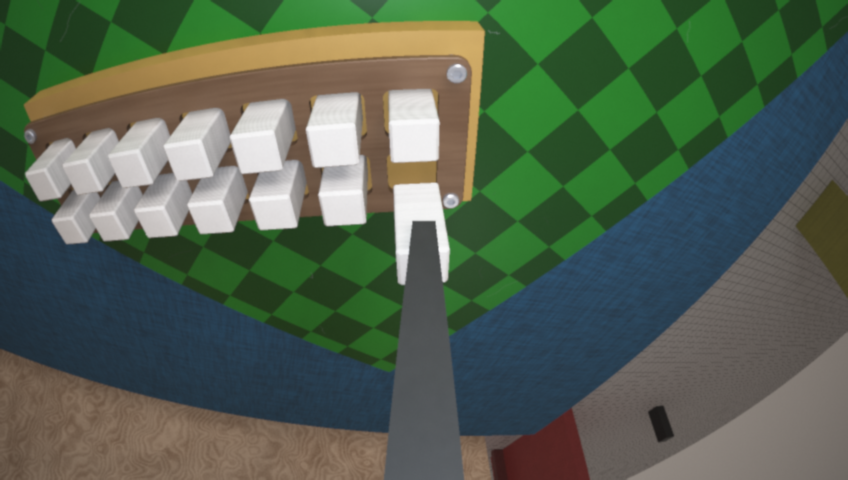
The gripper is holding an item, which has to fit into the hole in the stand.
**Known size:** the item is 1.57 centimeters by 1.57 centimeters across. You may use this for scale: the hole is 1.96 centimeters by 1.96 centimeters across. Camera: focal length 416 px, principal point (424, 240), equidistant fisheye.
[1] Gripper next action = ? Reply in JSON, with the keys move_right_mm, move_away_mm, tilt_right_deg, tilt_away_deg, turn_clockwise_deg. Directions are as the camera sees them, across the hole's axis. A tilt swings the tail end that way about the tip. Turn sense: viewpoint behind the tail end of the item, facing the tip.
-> {"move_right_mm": -0.4, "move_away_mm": 0.8, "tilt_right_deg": 0, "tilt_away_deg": 0, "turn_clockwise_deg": 0}
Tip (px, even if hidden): (416, 199)
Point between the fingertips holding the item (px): (424, 247)
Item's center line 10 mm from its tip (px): (417, 218)
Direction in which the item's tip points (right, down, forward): [-0.08, -0.70, 0.71]
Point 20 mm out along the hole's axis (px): (415, 205)
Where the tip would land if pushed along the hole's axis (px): (413, 171)
